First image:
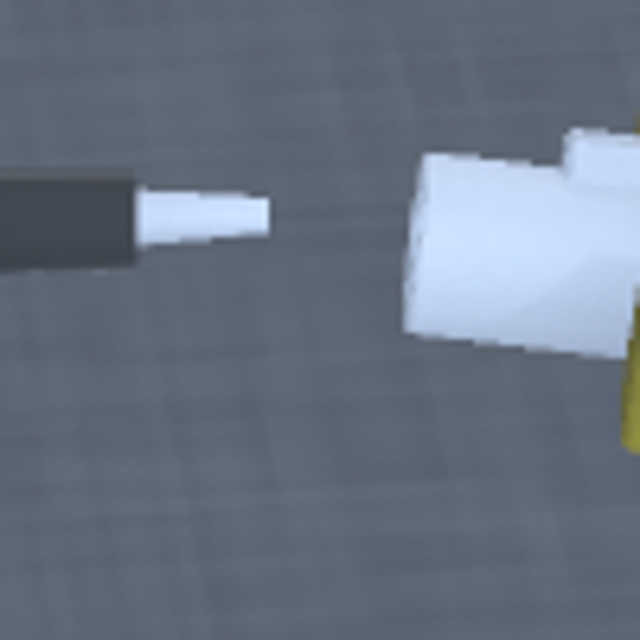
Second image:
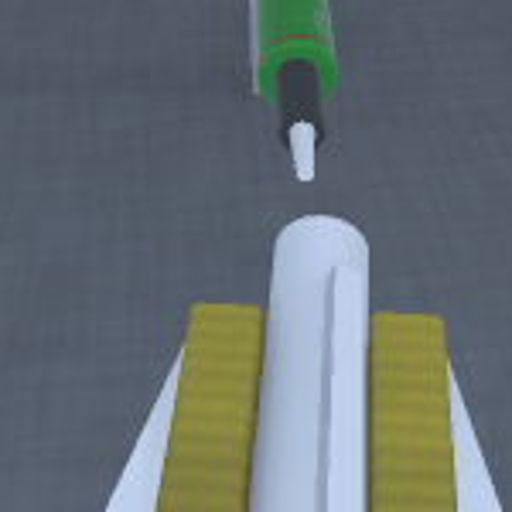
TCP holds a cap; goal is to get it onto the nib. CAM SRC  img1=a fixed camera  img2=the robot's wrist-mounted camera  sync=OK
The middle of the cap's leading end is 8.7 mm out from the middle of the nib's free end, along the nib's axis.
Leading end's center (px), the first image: [413, 242]
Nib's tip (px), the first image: [268, 215]
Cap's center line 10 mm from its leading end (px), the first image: [581, 262]
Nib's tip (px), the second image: [305, 174]
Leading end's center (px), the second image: [322, 251]
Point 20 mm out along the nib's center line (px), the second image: [316, 304]
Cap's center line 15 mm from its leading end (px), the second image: [315, 371]
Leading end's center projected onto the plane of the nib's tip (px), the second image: [317, 198]
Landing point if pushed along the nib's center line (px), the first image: [266, 245]
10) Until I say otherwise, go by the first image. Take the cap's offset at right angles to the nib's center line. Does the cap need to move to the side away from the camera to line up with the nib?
No
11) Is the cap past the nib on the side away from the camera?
Yes
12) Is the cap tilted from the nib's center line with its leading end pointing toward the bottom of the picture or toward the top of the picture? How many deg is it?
8 degrees up
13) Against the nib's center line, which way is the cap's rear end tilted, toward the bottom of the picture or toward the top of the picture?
Down
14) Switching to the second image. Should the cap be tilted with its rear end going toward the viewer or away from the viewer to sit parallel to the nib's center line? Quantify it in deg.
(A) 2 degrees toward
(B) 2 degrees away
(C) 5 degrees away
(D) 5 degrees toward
D
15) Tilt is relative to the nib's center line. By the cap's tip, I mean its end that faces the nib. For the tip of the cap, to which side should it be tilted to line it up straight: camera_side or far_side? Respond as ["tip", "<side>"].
["tip", "far_side"]
